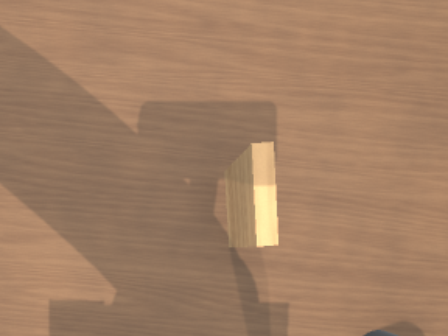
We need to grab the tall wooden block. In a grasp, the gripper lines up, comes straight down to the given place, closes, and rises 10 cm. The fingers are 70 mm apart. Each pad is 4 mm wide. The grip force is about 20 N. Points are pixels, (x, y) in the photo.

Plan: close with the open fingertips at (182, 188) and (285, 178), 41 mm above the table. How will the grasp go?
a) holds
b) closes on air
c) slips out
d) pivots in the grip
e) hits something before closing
a
